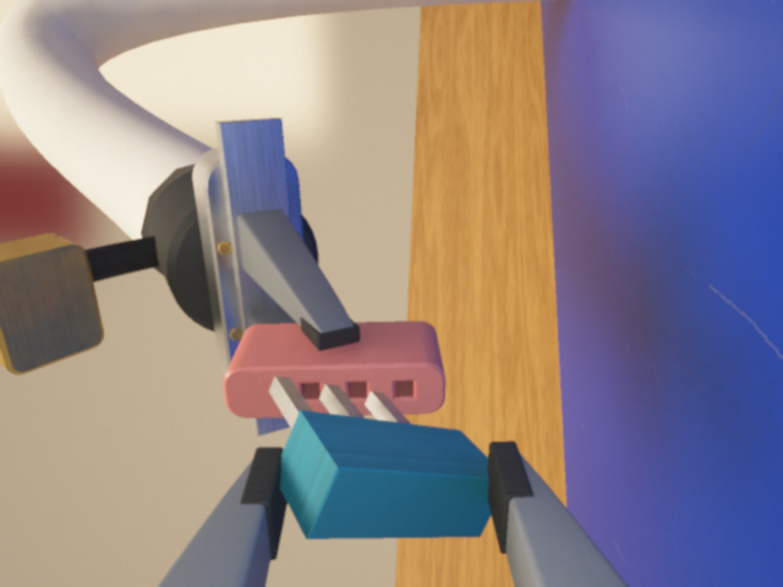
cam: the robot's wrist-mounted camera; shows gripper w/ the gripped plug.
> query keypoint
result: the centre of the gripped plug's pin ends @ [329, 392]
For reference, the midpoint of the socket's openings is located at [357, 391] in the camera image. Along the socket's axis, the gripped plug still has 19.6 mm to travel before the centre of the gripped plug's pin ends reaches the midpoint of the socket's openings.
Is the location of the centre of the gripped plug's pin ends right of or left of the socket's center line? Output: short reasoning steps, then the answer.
Leading end at [329, 392], socket at [357, 391]
Gap along the axis ≈ 19.6 mm
Pushed straight in, it lands at [335, 349]
Its miss has a component of 26.3 px left
Scale that way ≈ 3.98 px/mm
Offset = 26.3 / 3.98 = 6.6 mm
Answer: left
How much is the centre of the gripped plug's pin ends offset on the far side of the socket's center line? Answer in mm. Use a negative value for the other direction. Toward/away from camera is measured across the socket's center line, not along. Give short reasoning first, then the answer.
Leading end at [329, 392], socket at [357, 391]
Gap along the axis ≈ 19.6 mm
Pushed straight in, it lands at [335, 349]
Its miss has a component of 39.6 px towards the camera
Scale that way ≈ 3.47 px/mm
Offset = 39.6 / 3.47 = 11.4 mm
Answer: -11.4
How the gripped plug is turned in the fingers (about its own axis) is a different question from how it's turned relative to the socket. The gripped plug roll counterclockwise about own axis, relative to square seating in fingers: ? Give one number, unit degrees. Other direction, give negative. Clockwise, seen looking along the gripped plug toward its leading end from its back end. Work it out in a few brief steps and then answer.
Across its leading end, its midline runs from [326, 399] to [332, 384]
Square in the fingers, that would run from [329, 399] to [328, 385]
So it's rolled about 26° clockwise
Answer: -26
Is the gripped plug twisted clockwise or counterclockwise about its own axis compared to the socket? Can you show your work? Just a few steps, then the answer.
Across its leading end, its midline runs from [326, 399] to [332, 384]
Matched to the socket, that would run from [329, 399] to [328, 385]
So it's rolled about 26° clockwise
Answer: clockwise
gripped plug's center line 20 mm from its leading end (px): [369, 444]
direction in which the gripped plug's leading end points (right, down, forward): [-0.47, -0.37, 0.80]
